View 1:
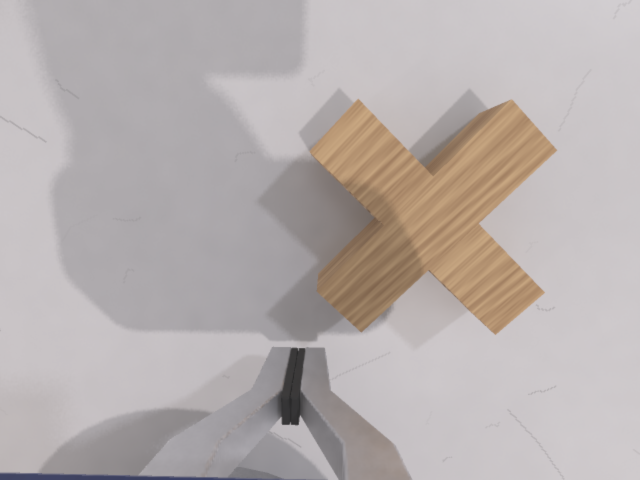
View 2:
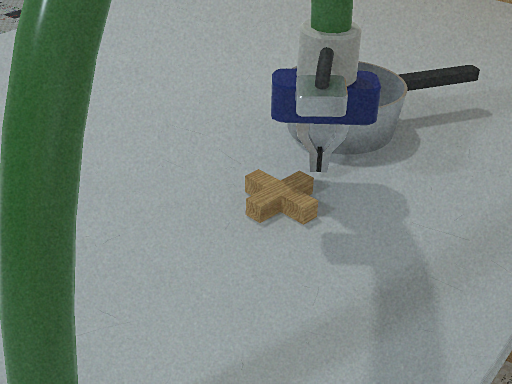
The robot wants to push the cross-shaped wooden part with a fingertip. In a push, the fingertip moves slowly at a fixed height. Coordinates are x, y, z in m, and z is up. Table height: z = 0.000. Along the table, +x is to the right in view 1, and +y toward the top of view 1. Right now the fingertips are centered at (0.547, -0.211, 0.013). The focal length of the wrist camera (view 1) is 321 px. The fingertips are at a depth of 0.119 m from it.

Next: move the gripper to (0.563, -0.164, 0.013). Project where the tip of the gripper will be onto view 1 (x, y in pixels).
(343, 232)

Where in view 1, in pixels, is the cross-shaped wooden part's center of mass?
(421, 220)

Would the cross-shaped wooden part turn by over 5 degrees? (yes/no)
yes

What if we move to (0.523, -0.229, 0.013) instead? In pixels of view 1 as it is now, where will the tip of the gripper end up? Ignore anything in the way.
(235, 399)
